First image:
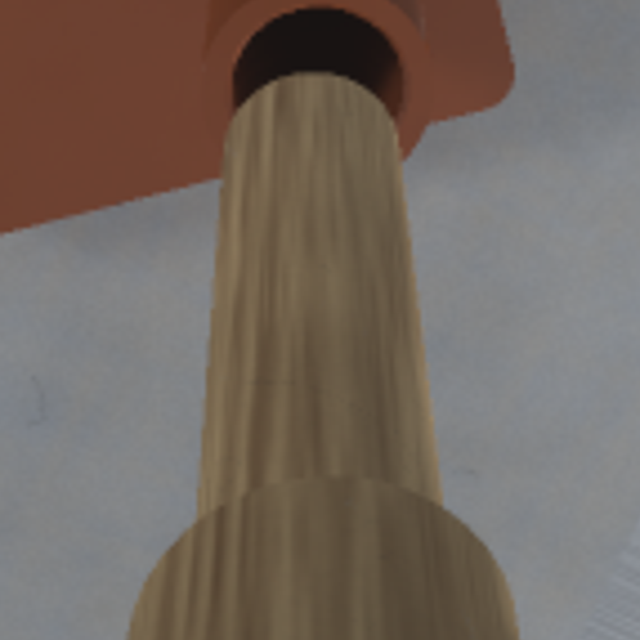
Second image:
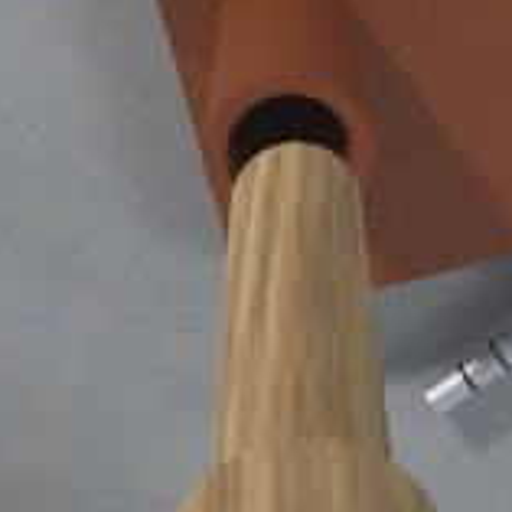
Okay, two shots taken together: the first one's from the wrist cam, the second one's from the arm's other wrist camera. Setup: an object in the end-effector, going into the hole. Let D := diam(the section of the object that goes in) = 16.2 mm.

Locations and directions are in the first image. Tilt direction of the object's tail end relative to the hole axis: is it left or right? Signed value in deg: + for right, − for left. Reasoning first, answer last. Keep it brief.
Leading end at (311, 151)
50 mm back along its center line: (319, 474)
If it were straight, that would be at (319, 474)
The difference has a component of 0.0 px right
At about 14.84 px/mm, that's 0.0 / 14.84 = 0.0 mm
Its tail end leans asin(0.0 / 50) = 0° that way
Final answer: 0
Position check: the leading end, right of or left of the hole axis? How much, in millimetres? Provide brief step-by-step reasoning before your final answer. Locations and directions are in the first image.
Leading end at (311, 151), hole at (318, 90)
Gap along the axis ≈ 13.7 mm
Pushed straight in, it lands at (310, 90)
Its miss has a component of 8.1 px left
Scale that way ≈ 10.13 px/mm
Offset = 8.1 / 10.13 = 0.8 mm
Final answer: 0.8 mm left
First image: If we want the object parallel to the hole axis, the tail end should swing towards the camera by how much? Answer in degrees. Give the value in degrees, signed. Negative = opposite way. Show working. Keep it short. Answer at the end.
If it were straight, the object would be seen about 25° from end-on
It's seen about 25° from end-on
Its tail end leans 25 - 25 = 0°
Final answer: 0
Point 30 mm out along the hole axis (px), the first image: (323, 235)
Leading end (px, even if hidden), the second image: (295, 199)
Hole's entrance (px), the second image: (288, 155)
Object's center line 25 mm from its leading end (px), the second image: (298, 299)
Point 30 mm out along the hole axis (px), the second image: (290, 262)
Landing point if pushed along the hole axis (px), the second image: (294, 155)
